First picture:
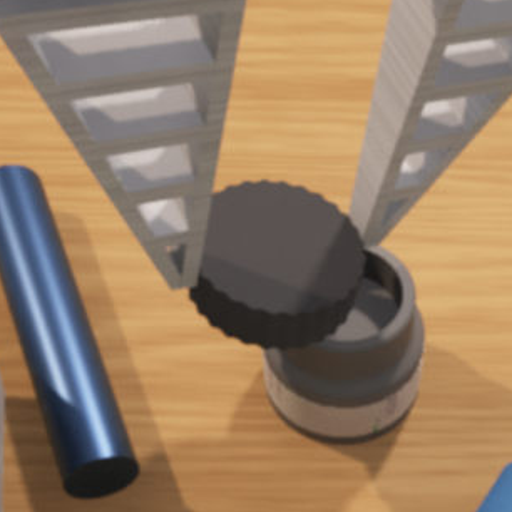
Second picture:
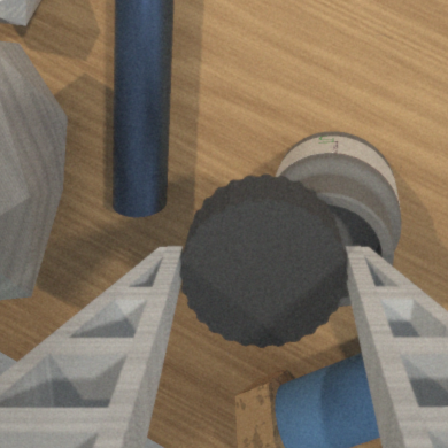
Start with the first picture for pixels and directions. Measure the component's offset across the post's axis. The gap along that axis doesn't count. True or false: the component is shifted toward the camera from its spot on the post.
True
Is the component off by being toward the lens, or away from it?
Toward the lens, 1.8 mm.
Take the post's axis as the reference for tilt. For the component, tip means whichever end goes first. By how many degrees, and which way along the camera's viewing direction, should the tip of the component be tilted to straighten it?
4° away from the camera
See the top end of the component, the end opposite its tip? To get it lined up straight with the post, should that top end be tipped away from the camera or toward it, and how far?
Toward the camera, 4 degrees.
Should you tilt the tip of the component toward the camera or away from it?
away
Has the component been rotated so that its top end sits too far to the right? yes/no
yes
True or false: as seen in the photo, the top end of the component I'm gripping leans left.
False
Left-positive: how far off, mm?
15.3 mm
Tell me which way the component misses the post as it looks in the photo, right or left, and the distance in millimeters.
Left, 15.3 millimeters
